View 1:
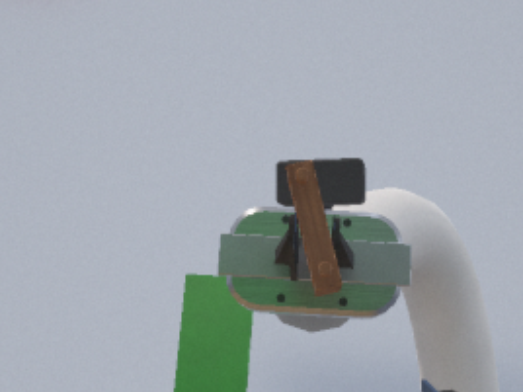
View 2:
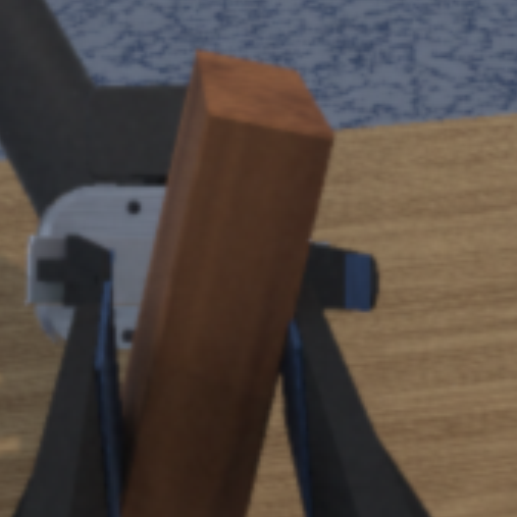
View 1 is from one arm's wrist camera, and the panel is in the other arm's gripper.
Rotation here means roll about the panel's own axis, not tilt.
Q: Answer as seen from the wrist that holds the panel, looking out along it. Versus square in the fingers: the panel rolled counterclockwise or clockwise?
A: clockwise
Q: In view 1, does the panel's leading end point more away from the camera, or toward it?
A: toward
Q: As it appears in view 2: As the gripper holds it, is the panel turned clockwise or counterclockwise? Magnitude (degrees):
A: clockwise, 17°
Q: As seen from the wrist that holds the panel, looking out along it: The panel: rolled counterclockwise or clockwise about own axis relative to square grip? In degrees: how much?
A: clockwise, 17°
